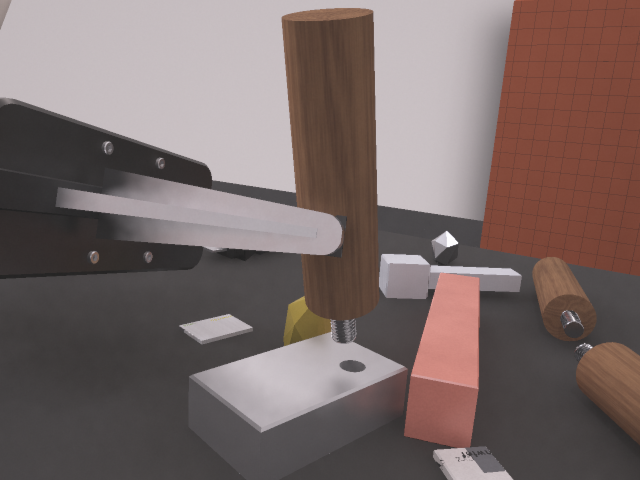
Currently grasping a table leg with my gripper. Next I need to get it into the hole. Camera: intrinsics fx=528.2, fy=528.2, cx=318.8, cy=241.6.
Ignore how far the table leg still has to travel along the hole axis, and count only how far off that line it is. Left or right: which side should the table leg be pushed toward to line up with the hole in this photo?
right
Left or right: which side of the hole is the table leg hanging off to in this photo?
left
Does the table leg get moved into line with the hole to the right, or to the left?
right
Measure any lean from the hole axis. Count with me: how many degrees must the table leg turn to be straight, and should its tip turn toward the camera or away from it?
17 degrees, toward the camera.
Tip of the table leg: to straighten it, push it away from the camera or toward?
Toward
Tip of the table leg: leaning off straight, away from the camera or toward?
Away
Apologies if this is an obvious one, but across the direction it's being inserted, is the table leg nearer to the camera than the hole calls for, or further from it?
further
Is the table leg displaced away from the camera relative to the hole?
Yes
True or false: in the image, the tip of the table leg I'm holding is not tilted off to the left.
True
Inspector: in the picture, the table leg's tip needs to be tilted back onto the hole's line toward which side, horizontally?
Left
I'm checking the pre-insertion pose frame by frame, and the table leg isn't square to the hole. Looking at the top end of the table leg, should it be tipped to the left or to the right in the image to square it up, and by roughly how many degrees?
To the right, about 6°
